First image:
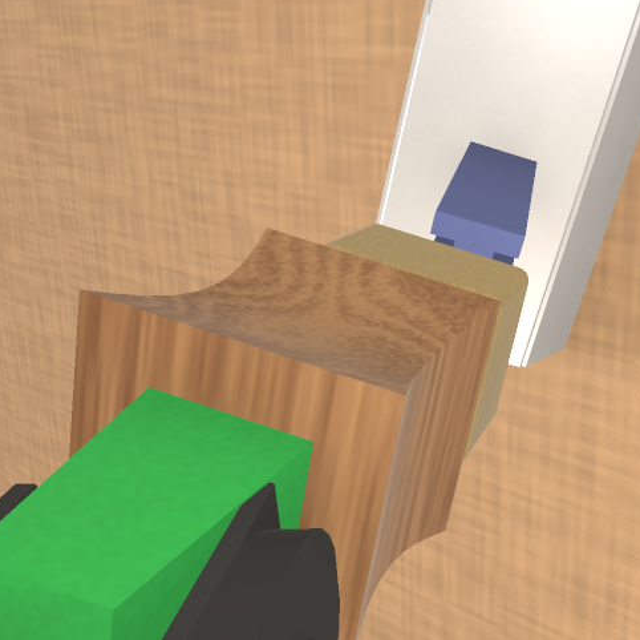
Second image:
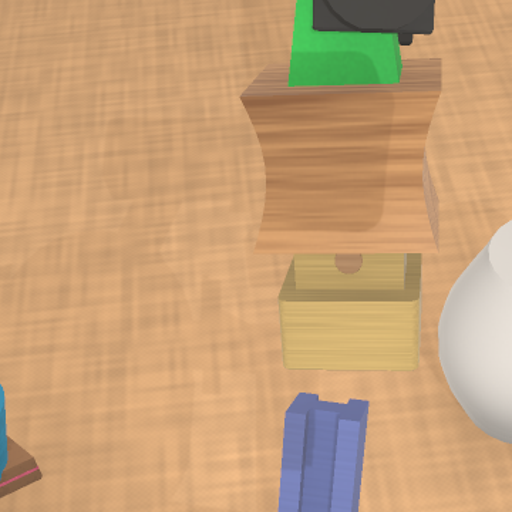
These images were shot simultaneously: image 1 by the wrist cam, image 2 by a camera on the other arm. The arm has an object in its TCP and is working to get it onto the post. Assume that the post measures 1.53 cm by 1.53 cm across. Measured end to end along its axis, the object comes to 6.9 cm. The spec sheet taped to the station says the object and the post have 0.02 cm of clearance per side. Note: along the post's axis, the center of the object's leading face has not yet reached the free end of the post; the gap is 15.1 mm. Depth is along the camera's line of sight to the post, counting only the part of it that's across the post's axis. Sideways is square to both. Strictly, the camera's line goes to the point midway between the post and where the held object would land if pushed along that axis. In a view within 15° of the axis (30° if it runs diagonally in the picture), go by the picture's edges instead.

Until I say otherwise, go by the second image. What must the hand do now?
Tilt the object's rear end 7 degrees right and 13 degrees away from the camera, pivoting on its leading end. Roll it 4 degrees clockwise, as seen from its rear end. Move the object 4 mm left and 3 mm away from the camera. Then push it straight on.

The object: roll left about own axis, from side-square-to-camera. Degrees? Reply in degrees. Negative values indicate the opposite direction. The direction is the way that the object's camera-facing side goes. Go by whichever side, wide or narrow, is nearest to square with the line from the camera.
5
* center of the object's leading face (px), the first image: (432, 323)
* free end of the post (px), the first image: (469, 264)
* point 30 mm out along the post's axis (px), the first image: (441, 352)
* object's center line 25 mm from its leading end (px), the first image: (355, 389)
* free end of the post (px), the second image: (328, 406)
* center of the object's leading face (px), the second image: (355, 341)
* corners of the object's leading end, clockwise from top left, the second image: (299, 314), (421, 314), (418, 371), (281, 370)
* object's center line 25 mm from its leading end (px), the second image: (351, 219)
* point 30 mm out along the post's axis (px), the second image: (341, 262)
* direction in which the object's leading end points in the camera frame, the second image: [0.05, 0.86, 0.50]
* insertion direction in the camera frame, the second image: [-0.08, 0.95, 0.30]
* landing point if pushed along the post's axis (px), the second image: (348, 412)
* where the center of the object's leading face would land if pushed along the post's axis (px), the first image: (447, 283)

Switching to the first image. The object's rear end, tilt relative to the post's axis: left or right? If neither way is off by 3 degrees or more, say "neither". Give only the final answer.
left

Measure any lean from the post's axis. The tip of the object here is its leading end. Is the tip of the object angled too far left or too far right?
Too far right
